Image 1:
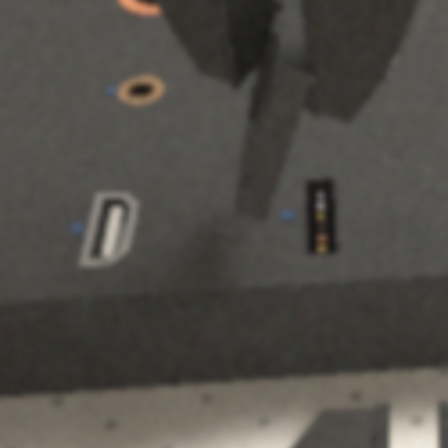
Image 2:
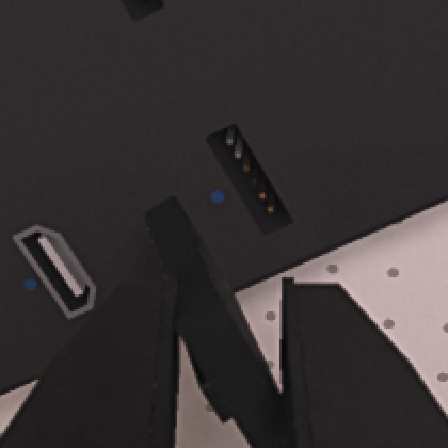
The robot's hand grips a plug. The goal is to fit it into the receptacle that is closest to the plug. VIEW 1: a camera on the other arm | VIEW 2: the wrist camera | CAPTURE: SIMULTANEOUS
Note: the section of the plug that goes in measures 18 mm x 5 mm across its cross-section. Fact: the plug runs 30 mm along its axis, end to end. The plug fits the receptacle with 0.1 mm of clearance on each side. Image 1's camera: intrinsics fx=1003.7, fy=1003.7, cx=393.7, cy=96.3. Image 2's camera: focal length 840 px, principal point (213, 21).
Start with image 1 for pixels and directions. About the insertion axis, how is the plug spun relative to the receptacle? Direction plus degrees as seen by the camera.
CW 2°
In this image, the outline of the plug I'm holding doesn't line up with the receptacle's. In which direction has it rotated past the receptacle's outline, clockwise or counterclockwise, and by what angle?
Clockwise, 2°.
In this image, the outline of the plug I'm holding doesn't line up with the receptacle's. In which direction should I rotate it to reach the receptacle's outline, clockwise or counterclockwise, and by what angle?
Counterclockwise, 2°.
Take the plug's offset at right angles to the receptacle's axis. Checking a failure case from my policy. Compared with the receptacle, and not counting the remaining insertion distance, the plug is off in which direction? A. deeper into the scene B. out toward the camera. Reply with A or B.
B
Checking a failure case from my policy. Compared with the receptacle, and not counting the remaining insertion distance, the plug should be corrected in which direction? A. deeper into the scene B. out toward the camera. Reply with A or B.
A
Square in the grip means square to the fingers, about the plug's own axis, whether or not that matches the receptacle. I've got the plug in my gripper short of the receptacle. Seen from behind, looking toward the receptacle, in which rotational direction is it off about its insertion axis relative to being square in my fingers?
Counter-clockwise
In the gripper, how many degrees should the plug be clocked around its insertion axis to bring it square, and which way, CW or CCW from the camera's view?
28° CW
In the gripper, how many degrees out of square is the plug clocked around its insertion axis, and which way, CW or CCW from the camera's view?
28° CCW
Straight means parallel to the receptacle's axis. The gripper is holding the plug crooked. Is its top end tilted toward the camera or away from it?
toward
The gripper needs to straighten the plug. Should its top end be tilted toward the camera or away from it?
away
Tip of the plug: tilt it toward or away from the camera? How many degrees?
Toward, 6°
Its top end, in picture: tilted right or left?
right
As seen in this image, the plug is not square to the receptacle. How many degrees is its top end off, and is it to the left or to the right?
17 degrees, to the right
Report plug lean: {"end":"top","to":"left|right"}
{"end":"top","to":"right"}
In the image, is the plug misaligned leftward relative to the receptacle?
Yes
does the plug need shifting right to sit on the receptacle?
yes
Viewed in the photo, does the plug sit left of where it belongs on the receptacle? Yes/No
Yes
